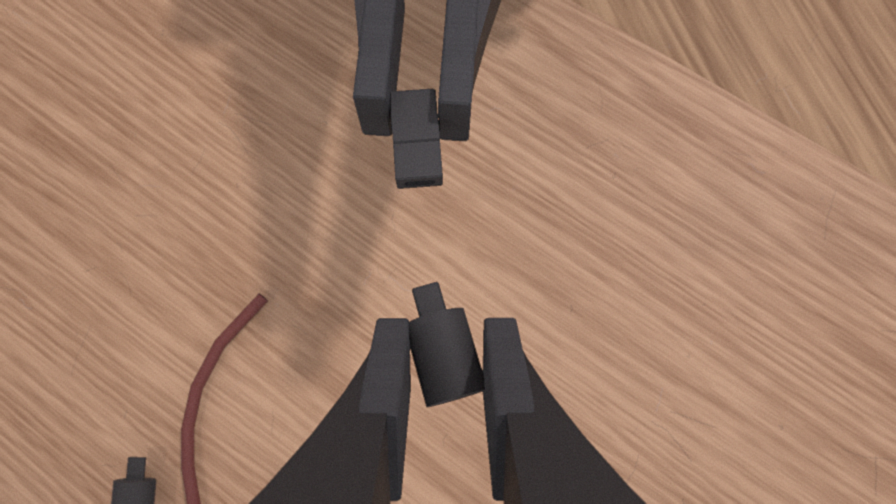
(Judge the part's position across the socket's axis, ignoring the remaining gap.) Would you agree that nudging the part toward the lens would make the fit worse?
No
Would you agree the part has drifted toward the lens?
No
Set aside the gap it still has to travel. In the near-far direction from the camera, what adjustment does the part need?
Move it nearer the camera.
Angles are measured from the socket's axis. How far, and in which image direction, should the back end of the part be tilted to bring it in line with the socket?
12° to the left
